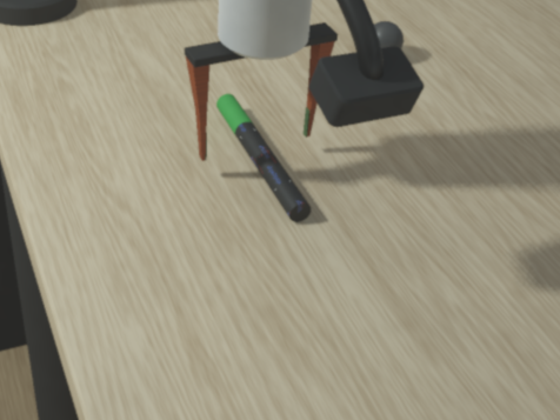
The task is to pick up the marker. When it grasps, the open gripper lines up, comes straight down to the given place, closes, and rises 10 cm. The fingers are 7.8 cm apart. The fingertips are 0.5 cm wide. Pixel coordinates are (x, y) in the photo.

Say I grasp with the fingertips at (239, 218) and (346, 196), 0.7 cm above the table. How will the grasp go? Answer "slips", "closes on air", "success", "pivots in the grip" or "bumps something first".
success
